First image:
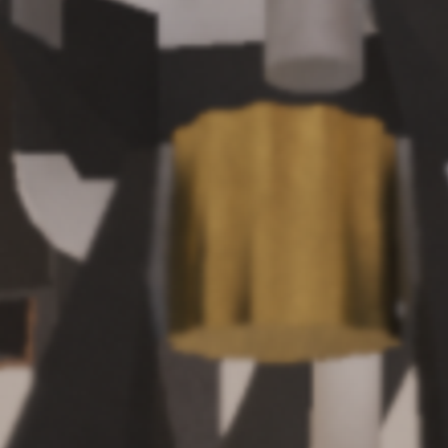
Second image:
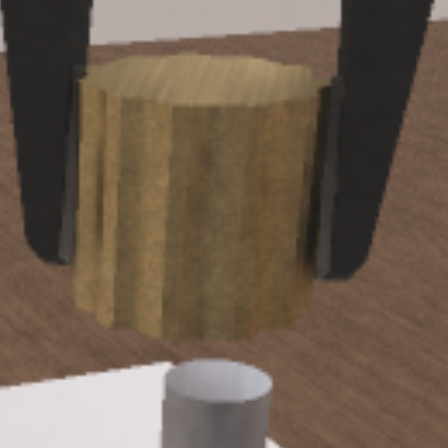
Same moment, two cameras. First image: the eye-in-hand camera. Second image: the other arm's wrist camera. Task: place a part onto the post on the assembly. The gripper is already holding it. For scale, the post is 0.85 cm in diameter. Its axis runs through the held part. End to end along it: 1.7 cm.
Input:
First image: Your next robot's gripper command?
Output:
Move the part 2.6 mm to the right and 0.8 mm away from the viewer. Then guide it straight on.
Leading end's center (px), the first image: [283, 142]
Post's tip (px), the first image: [313, 74]
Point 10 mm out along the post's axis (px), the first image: [314, 185]
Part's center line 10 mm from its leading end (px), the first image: [283, 258]
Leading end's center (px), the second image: [190, 298]
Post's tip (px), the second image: [217, 380]
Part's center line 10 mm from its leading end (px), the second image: [197, 173]
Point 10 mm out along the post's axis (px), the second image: [226, 260]
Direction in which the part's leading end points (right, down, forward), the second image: [0.00, 0.91, 0.42]
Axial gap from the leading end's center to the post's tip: 6.5 mm
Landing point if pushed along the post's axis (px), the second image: [185, 374]
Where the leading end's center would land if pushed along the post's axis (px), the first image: [283, 71]
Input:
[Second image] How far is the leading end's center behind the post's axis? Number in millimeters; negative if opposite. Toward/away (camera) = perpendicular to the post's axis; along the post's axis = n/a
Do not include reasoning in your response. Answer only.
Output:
0.8
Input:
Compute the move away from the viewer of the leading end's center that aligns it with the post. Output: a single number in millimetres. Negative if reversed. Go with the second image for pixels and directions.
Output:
-0.8
